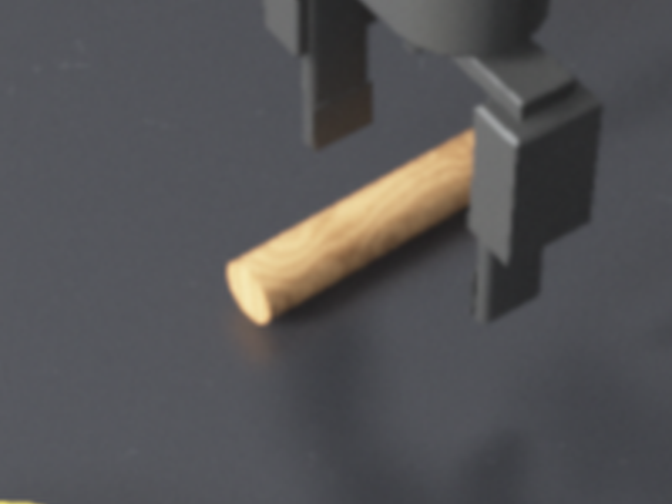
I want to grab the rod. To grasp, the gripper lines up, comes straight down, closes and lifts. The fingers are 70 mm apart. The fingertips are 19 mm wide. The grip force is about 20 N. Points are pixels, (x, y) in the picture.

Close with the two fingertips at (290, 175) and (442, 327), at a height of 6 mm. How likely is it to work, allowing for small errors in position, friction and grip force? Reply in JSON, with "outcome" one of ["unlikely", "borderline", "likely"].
{"outcome": "likely"}
